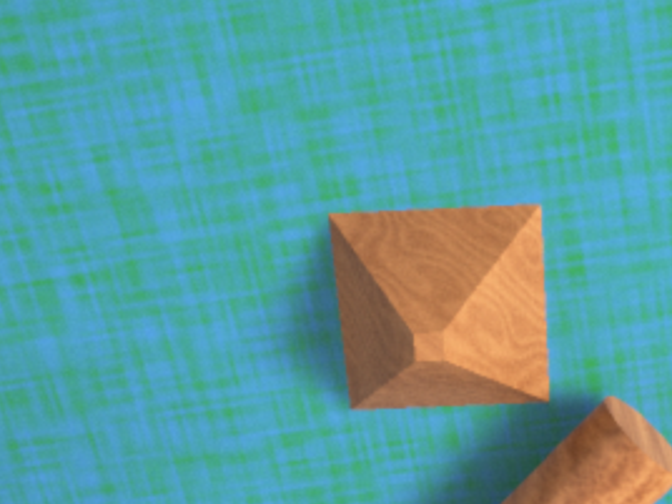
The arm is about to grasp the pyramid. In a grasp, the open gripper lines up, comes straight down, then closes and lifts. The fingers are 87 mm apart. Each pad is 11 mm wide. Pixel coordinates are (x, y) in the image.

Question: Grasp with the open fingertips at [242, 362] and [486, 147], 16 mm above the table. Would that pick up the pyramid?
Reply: No.
